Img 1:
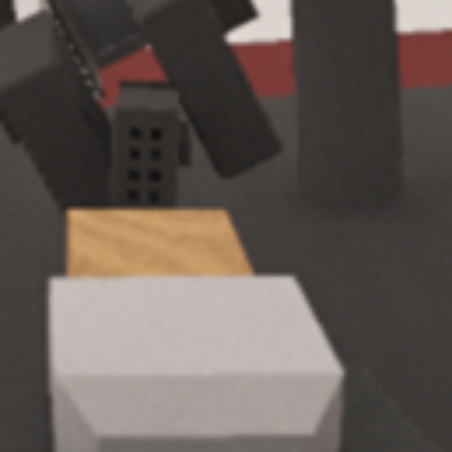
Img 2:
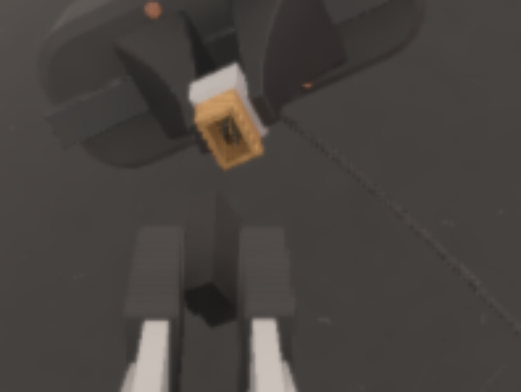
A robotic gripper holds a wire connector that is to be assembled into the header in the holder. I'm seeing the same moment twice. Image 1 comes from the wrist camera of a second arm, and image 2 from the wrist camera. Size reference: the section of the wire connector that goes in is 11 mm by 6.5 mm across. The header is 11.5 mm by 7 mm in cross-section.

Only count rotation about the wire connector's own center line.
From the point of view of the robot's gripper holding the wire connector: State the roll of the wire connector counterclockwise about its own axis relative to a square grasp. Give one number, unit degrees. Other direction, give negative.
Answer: 30
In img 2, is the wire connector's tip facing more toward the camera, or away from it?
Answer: away
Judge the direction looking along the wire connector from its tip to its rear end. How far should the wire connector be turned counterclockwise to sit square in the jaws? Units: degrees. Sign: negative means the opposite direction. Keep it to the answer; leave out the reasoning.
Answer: 30
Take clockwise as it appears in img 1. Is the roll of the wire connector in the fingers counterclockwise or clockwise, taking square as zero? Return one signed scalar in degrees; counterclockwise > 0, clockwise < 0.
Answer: -30
